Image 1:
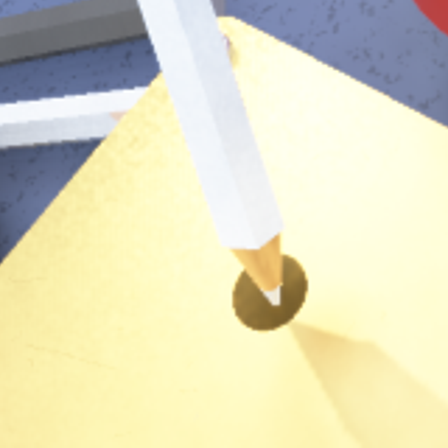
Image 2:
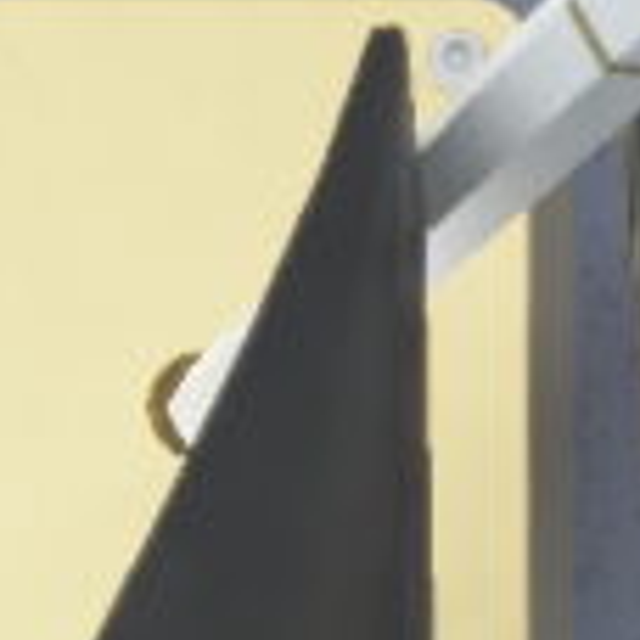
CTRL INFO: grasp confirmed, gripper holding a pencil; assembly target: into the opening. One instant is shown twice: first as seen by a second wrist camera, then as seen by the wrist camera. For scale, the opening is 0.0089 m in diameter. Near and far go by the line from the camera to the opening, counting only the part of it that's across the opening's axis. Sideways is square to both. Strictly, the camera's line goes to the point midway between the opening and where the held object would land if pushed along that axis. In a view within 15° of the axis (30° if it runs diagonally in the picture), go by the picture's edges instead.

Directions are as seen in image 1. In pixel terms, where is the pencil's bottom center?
(276, 302)

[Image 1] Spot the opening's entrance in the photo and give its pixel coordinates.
(269, 291)

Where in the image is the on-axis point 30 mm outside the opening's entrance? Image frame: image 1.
(136, 125)

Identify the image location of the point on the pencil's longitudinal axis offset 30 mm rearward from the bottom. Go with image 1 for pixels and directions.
(193, 57)

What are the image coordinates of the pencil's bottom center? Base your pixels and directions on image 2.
(189, 437)

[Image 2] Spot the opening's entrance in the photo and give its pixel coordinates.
(202, 405)

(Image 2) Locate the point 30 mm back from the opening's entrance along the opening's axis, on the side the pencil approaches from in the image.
(154, 350)

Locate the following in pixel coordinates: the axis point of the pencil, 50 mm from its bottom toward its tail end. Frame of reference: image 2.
(360, 275)

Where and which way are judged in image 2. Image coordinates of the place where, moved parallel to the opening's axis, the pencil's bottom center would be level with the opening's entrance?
(191, 439)

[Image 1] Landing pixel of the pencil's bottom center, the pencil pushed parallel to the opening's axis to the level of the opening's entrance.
(282, 310)

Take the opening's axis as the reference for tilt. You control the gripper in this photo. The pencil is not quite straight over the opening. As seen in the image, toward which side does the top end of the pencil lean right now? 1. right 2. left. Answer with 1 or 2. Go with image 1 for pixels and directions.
1

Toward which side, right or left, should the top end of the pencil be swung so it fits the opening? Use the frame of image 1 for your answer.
left

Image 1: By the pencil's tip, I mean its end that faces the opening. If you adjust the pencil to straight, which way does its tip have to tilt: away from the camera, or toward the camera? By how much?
Away from the camera, 10 degrees

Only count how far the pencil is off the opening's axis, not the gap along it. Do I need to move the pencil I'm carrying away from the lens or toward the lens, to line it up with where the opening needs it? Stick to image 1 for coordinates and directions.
I need to move it away from the lens.

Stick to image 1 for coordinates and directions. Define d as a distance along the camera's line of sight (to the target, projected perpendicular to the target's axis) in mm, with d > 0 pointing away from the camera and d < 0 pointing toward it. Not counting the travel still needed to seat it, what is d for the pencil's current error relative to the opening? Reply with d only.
-2.8

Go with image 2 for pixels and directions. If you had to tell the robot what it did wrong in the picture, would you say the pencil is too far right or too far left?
I'd say it's too far left.

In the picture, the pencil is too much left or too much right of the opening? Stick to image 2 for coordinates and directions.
Too much left
